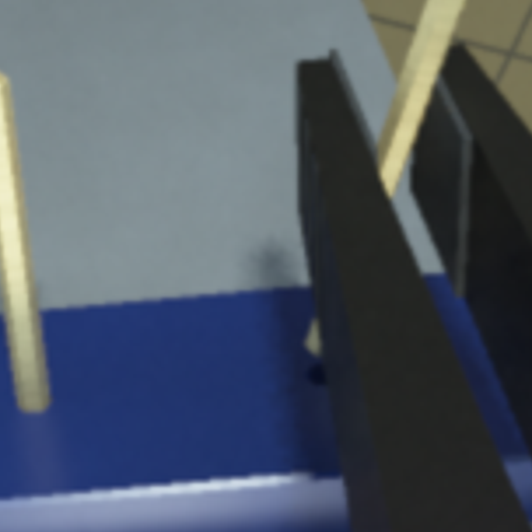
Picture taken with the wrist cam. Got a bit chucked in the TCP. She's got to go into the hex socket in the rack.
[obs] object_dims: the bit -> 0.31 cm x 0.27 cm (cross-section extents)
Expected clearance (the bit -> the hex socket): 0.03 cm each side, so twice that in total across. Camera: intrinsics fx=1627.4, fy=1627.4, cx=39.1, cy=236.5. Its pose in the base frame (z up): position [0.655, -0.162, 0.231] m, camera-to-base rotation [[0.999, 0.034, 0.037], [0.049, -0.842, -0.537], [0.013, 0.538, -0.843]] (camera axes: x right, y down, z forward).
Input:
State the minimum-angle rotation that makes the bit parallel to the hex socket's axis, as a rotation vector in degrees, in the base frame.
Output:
[0, 0, 17]
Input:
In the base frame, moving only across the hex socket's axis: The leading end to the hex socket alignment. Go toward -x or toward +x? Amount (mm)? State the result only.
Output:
-x, 0.1 mm
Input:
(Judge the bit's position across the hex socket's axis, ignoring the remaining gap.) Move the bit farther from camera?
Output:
No
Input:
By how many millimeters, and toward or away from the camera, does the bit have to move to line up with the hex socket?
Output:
1.6 mm toward the camera.
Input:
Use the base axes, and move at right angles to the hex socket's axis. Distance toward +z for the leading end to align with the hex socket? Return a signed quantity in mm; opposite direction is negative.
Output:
1.6
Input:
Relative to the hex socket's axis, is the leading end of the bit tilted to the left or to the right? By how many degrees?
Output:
Left, 17.0°
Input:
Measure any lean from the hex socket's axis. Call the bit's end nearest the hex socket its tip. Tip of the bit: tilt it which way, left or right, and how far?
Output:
17.0° to the right
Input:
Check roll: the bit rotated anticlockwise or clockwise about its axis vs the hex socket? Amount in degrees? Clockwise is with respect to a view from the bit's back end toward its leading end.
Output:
Unclear from this view: somewhere between 26.0° clockwise and 14.0° anticlockwise. A closer look or another angle would help.
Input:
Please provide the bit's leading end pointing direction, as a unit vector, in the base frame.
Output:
[-0.15, -0.99, -0.01]
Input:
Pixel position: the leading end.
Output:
(320, 348)
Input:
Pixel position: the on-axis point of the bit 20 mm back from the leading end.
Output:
(386, 167)
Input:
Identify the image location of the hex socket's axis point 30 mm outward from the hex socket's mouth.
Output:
(318, 88)
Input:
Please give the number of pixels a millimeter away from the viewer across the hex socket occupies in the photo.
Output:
6.6
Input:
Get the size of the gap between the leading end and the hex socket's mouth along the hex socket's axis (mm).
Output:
1.8 mm
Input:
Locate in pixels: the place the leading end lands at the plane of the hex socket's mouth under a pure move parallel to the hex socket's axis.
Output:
(320, 364)
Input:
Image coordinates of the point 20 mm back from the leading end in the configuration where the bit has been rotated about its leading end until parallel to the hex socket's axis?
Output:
(317, 164)
